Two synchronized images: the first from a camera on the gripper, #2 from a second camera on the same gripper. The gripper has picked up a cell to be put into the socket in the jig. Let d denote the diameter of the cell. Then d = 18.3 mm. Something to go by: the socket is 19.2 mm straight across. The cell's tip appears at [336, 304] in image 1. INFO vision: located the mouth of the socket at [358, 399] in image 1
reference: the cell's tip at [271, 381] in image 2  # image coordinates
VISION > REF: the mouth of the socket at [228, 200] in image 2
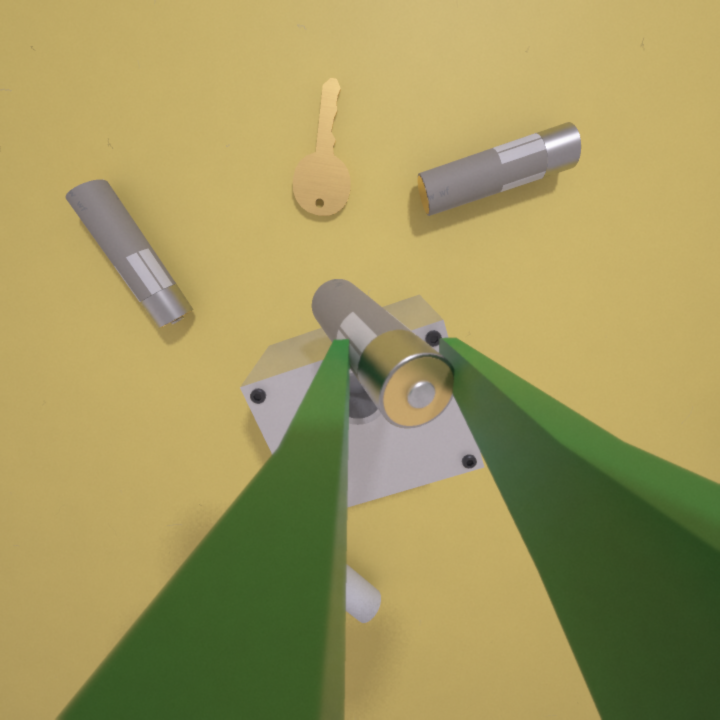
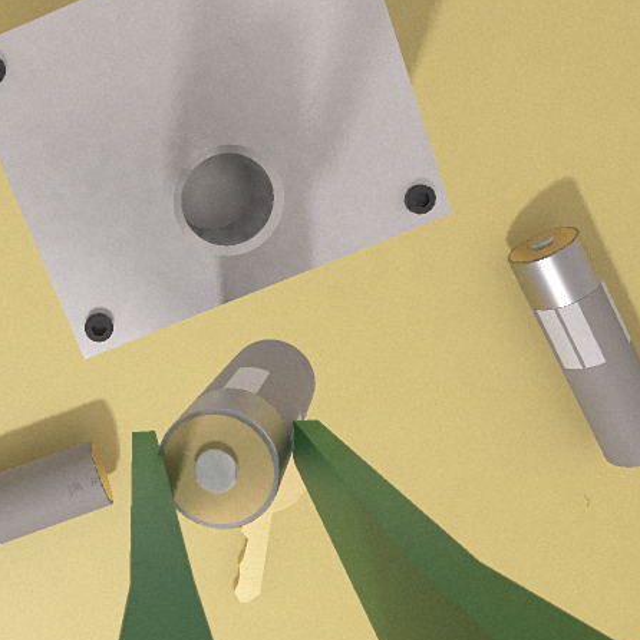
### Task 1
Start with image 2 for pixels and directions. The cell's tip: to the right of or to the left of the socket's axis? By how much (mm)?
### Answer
9.8 mm right
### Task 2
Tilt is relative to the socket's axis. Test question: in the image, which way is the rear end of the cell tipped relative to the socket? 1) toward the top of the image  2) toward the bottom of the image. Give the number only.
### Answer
1
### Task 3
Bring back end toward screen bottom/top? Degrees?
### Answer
Toward screen bottom, 5°
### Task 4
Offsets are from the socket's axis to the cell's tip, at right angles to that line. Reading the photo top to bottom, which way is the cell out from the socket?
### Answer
Toward the bottom
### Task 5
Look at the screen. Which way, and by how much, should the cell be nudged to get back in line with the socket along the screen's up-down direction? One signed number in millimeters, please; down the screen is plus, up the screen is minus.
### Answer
-37.9 mm
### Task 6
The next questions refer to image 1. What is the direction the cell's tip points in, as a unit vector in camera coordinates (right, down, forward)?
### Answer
[-0.32, -0.41, 0.85]
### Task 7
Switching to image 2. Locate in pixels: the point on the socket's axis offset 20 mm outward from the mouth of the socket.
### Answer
[245, 213]
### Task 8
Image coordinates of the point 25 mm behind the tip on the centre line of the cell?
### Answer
[254, 408]
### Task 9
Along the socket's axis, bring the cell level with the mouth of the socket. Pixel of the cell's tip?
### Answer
[268, 377]
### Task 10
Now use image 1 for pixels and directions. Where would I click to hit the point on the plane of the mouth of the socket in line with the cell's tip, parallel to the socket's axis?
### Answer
[337, 302]
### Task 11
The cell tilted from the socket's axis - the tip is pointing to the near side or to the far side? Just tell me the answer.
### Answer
near side
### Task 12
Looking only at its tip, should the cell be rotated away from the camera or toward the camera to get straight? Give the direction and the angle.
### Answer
Away from the camera, 6°
